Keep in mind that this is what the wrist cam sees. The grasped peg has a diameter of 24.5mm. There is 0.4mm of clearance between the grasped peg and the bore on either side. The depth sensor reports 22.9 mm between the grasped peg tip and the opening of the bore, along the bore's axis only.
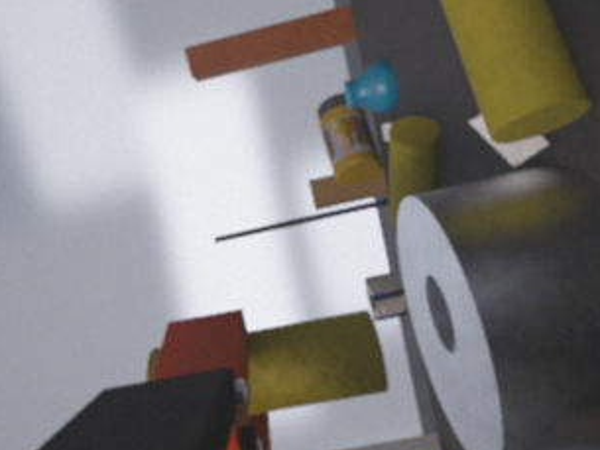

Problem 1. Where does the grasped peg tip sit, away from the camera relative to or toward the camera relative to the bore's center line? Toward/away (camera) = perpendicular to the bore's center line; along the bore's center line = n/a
Toward
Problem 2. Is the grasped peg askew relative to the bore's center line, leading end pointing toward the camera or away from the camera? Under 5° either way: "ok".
ok
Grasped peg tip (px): (376, 349)
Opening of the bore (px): (439, 313)
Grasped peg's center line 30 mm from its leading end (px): (278, 367)
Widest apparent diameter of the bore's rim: 82 px
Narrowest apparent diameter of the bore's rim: 19 px
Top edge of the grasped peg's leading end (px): (366, 309)
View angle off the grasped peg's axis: 83°
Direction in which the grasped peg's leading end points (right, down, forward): [0.98, -0.20, -0.08]
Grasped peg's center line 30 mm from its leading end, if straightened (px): (279, 368)
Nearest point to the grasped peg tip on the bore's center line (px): (367, 327)
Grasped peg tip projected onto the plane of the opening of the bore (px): (452, 334)
